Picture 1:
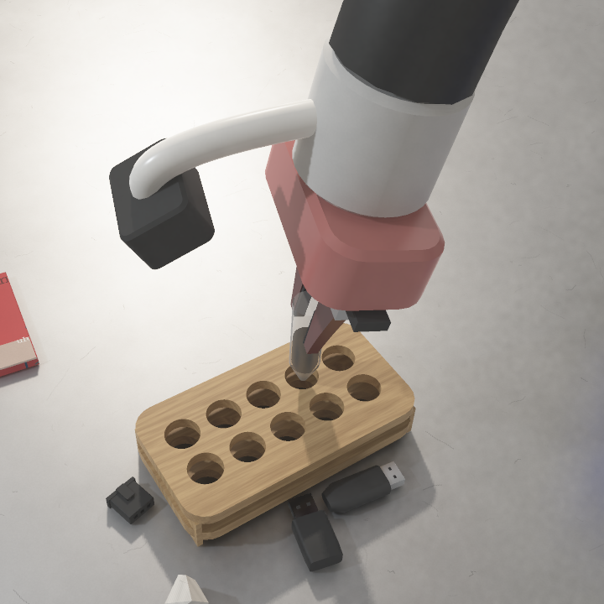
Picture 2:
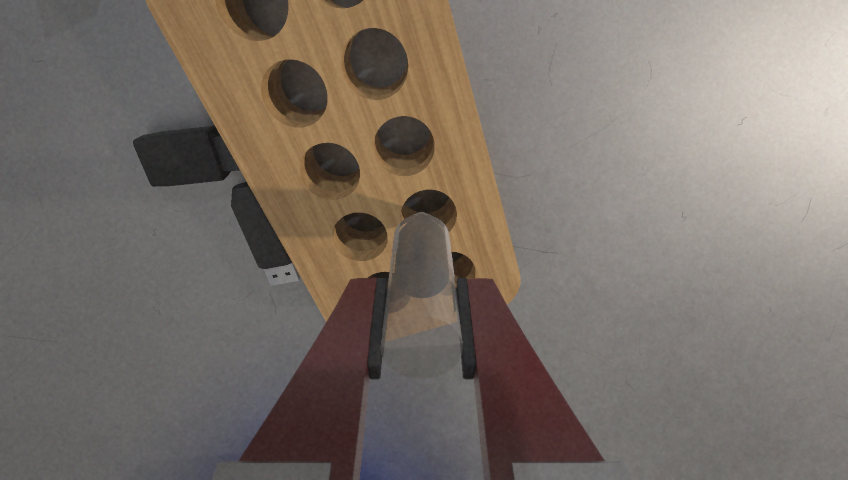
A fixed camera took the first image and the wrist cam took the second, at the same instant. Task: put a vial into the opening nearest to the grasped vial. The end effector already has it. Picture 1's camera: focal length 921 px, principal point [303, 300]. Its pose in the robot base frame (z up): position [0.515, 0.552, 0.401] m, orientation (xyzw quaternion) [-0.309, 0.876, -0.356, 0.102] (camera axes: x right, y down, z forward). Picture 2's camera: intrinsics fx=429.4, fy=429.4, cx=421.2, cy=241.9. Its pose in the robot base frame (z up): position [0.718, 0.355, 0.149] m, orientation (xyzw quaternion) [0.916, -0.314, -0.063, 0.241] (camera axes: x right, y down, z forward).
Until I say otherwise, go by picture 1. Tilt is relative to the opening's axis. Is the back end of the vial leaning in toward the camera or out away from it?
toward

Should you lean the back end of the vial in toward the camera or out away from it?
away

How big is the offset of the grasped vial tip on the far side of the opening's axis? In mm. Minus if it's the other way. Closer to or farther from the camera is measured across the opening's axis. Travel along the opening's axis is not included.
-2.2

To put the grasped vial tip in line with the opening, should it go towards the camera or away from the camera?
away

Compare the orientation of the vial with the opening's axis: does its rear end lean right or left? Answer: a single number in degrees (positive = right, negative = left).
0.7
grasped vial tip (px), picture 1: [303, 377]
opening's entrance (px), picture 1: [301, 375]
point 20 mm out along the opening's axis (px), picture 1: [303, 350]
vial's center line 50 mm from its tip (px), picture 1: [308, 315]
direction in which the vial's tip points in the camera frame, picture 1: [-0.05, 0.66, 0.75]
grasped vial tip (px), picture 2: [421, 217]
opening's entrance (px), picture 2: [428, 215]
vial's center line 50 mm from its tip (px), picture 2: [421, 320]
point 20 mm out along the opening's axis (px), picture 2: [432, 247]
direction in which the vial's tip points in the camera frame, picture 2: [0.00, -0.48, 0.88]
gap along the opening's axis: 1.1 mm
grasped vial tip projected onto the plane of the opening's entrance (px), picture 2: [421, 216]
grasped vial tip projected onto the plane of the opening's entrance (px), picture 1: [303, 379]
